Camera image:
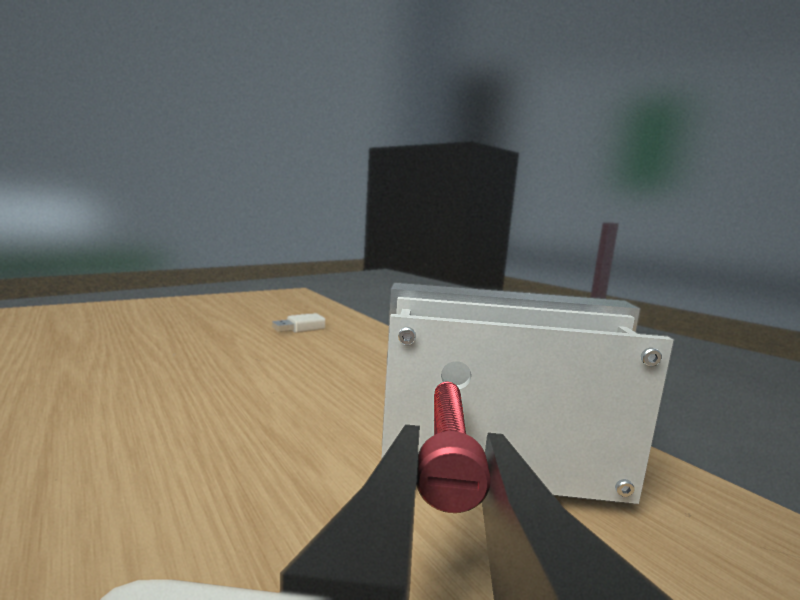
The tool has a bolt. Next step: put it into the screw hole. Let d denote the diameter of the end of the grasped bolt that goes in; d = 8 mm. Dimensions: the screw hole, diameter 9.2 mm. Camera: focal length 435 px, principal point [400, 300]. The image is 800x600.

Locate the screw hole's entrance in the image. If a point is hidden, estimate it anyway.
[456, 375]
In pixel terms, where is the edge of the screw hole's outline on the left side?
[441, 376]
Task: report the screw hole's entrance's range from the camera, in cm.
13.6 cm
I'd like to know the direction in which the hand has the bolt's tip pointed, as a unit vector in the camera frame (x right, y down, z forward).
[0.08, -0.21, 0.97]
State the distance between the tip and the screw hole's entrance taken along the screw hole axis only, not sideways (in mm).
4.4 mm
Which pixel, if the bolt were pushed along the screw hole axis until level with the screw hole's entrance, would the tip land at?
[446, 387]
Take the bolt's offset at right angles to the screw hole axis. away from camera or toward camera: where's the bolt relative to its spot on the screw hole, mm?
away from camera, 3.6 mm
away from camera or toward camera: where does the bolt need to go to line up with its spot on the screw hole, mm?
toward camera, 3.6 mm
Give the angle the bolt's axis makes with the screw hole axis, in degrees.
0°
